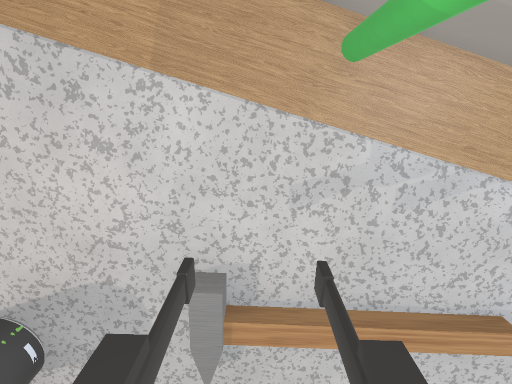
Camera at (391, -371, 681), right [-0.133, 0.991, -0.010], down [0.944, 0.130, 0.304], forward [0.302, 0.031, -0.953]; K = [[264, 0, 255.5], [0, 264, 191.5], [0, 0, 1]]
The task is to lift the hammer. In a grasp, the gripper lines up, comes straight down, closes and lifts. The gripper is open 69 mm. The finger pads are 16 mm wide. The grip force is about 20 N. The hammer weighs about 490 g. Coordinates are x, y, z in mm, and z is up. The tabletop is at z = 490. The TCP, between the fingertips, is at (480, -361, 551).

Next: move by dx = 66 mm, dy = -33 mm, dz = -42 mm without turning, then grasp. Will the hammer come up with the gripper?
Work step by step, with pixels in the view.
Open fingertips: (159, 306) and (246, 308)
Their height above the table: 19 mm
Way in: clear.
The fingers overlap it by 7 mm from their tips.
Width at the pads: 25 mm
Once gripped, the pads press on it head-on.
Weight: about 490 g
Center of mass: (231, 324), 29 mm horizontally from the middle of where it's gripped
The pads can hold that.
Answer: Yes.

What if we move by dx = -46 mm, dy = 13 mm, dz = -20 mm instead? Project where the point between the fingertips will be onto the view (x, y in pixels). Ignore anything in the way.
(287, 189)

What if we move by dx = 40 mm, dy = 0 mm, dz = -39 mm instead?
(248, 287)

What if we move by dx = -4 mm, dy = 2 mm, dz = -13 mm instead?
(258, 255)

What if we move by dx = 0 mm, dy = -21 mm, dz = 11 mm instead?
(214, 280)

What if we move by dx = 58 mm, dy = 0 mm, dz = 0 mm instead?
(243, 350)

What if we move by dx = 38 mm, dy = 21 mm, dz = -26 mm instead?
(278, 300)

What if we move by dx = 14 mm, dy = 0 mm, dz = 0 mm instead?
(251, 293)

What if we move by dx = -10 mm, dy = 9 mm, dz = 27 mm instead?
(277, 291)
